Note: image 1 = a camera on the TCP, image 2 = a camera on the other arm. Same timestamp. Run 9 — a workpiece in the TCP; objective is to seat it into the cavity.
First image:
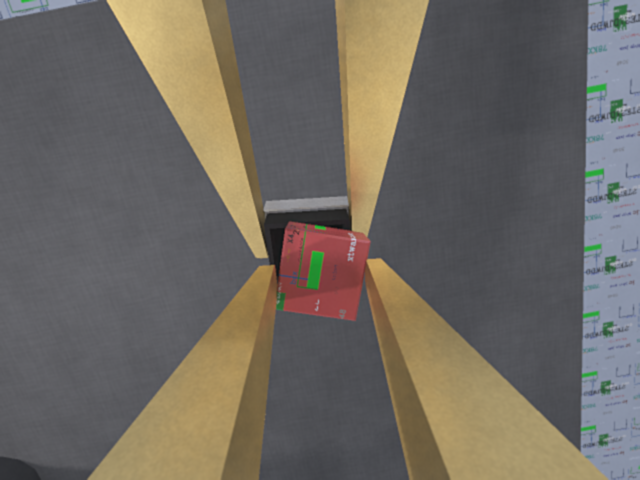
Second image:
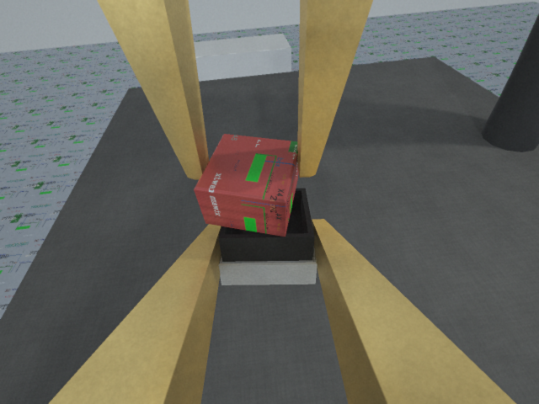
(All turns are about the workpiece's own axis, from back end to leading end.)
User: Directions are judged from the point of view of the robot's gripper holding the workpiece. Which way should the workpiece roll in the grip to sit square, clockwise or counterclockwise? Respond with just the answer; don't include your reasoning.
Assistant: Counterclockwise

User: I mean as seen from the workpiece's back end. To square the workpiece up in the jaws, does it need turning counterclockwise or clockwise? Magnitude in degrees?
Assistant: Counterclockwise, 12 degrees

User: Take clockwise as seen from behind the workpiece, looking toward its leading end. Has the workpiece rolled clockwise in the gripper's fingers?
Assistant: Yes

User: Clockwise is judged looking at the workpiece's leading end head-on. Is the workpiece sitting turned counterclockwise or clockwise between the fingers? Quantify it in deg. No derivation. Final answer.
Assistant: Counterclockwise, 12 degrees
